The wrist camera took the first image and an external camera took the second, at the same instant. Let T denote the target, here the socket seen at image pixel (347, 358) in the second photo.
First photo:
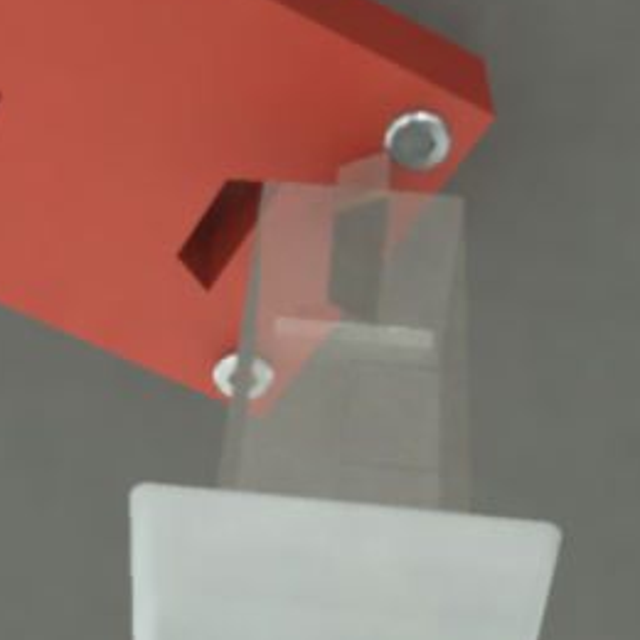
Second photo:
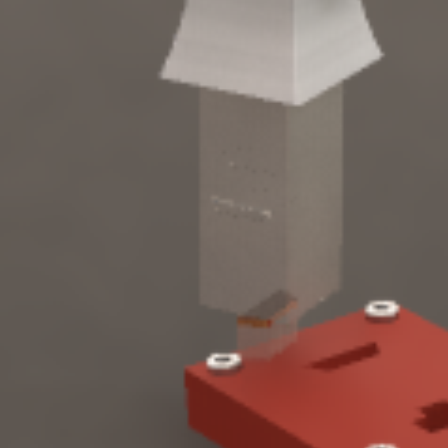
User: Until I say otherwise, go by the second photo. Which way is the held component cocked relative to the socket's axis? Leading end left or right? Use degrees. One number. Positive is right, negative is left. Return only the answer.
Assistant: -4
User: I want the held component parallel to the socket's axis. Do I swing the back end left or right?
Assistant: left
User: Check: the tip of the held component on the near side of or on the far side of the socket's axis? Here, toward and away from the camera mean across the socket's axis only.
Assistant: far side
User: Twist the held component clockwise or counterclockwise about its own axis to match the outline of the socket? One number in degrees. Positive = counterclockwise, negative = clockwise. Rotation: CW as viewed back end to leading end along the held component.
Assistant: -27
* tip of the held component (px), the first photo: (359, 211)
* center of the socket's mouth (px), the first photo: (223, 228)
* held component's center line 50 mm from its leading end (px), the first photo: (333, 593)
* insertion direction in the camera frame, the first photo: [0.05, -0.59, 0.80]
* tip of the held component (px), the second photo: (270, 346)
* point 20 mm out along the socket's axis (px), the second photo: (340, 258)
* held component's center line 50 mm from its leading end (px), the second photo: (271, 93)
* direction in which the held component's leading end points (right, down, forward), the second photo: [-0.01, 0.94, 0.34]
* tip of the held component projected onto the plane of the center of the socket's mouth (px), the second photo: (271, 355)
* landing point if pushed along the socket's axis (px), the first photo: (358, 201)
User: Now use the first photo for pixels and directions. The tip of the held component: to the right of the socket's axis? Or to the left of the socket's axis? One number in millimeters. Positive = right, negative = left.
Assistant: 14
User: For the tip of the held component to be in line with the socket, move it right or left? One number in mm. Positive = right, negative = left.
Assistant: -14
